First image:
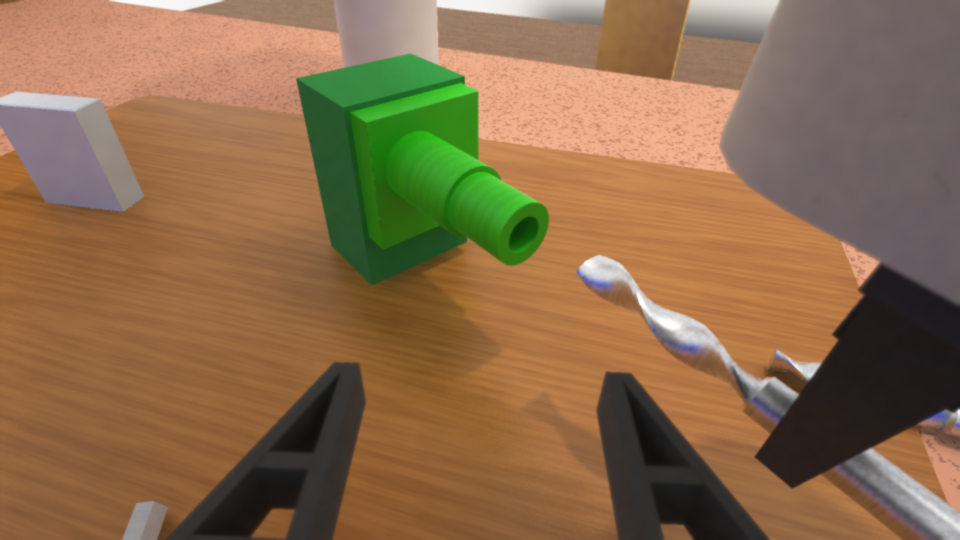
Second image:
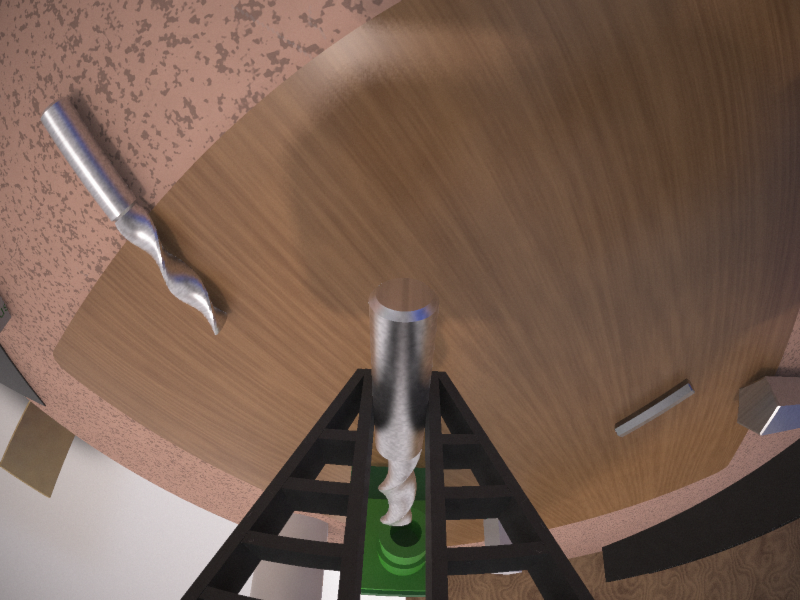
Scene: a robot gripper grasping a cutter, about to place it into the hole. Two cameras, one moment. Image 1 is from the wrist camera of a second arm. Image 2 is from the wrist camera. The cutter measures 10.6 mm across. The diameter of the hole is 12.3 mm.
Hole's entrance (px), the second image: (405, 532)
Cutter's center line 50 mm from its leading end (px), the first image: (750, 388)
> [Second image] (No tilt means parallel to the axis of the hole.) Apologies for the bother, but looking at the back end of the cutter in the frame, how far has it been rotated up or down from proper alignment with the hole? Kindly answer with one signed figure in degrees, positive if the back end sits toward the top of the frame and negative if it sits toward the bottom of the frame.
+6.4°
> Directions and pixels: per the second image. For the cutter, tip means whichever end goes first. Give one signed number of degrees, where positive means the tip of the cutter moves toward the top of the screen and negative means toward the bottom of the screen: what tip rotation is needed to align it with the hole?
6.4
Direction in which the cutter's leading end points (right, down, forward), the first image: [-0.62, -0.57, 0.53]
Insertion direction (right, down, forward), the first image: [-0.63, -0.48, 0.60]
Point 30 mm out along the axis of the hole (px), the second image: (408, 514)
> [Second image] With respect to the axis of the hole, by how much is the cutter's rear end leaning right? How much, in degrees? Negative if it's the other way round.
0.5
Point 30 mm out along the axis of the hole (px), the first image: (600, 284)
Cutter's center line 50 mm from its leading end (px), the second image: (398, 446)
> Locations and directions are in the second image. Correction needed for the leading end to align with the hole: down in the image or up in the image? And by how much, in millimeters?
0 mm
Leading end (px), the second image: (396, 519)
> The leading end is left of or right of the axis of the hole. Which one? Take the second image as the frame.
Left
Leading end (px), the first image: (589, 264)
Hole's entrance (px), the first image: (523, 234)
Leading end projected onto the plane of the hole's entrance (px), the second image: (395, 532)
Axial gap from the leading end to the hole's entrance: 22 mm
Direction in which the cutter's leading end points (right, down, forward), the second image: [-0.02, 0.80, 0.60]
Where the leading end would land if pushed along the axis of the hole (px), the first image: (533, 229)
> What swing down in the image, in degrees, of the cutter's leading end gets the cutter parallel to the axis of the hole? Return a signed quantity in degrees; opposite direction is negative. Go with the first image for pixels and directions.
4.9
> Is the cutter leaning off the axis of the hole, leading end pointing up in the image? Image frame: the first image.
Yes
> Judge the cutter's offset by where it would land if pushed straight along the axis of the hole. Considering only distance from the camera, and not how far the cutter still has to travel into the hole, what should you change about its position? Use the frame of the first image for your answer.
Move it closer to the camera
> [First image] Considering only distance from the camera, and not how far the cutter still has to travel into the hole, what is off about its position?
It is too far from the camera
